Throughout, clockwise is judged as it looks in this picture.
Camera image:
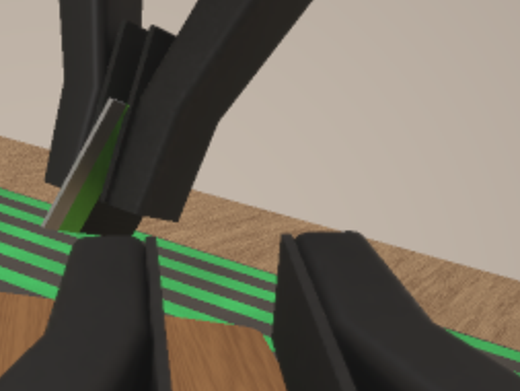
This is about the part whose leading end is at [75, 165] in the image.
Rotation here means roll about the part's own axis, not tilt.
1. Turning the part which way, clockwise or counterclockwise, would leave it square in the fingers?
counterclockwise
